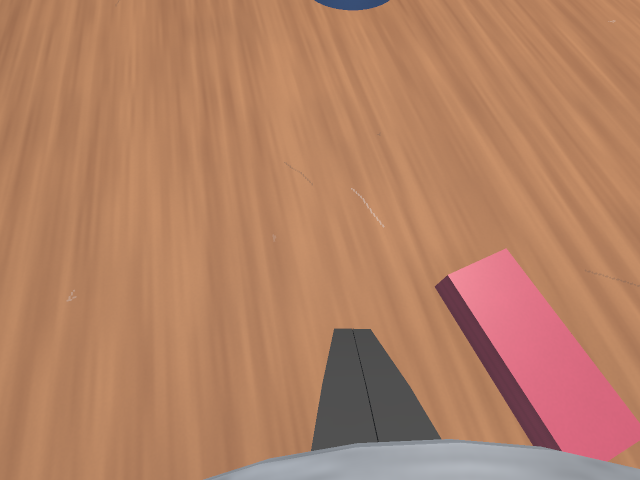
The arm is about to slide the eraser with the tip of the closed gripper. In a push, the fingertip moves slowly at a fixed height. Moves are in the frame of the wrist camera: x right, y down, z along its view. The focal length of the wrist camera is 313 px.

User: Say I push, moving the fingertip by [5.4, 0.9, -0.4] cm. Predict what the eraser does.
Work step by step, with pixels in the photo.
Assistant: The push goes from [351, 342] to [535, 375].
In the photo, it goes mostly right.
The center of mass is at [524, 349].
The push's line passes below the center of mass.
Pushing right, below the center of mass, turns it counterclockwise.
Answer: It slides, and turns counterclockwise by about 20° (seen from above).
